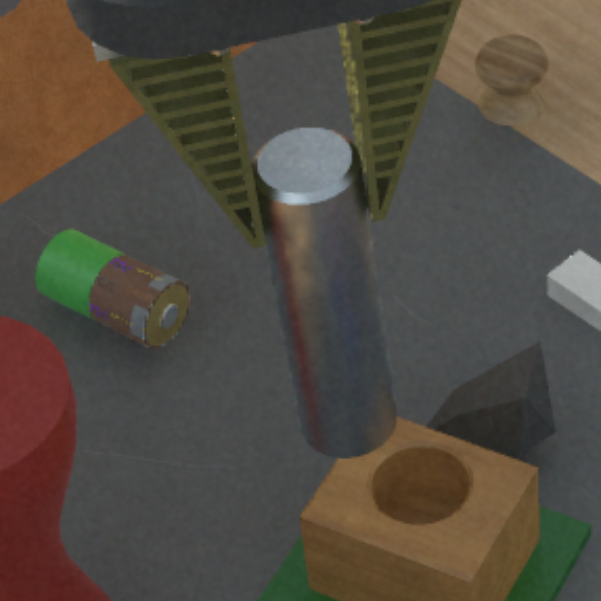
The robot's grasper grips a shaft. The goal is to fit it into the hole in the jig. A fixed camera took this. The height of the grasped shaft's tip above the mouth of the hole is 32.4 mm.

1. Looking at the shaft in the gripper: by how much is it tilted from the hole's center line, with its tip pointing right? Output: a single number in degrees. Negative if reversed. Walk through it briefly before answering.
Tip at (349, 424)
50 mm back along its center line: (330, 310)
If it were straight, that would be at (336, 309)
The difference has a component of 6.4 px left
At about 3.58 px/mm, that's 6.4 / 3.58 = 1.8 mm
Its top leans asin(1.8 / 50) = 2° that way, so its tip points right
=> 2
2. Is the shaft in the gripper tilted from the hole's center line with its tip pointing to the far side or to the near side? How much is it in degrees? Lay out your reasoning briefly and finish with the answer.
If it were straight, the shaft would be seen about 40° from end-on
It's seen about 40° from end-on
Its top leans 40 - 40 = 0°
=> 0°
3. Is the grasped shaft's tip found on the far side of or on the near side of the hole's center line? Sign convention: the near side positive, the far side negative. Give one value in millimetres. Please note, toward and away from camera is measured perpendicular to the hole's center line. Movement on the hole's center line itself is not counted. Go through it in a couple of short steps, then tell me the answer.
Tip at (349, 424), hole at (420, 482)
Gap along the axis ≈ 32.4 mm
Pushed straight in, it lands at (357, 491)
Its miss has a component of 3.0 px to the near side
Scale that way ≈ 2.57 px/mm
Offset = 3.0 / 2.57 = 1.2 mm
=> 1.2
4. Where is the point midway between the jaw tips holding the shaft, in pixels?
(313, 213)
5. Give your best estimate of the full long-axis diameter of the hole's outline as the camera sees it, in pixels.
98
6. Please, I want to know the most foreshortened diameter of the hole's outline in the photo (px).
77
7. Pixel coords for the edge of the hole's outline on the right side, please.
(469, 477)
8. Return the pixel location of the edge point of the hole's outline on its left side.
(371, 487)
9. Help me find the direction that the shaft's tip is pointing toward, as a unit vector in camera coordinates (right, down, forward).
[0.07, 0.69, 0.72]
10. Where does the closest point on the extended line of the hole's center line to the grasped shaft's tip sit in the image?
(414, 414)
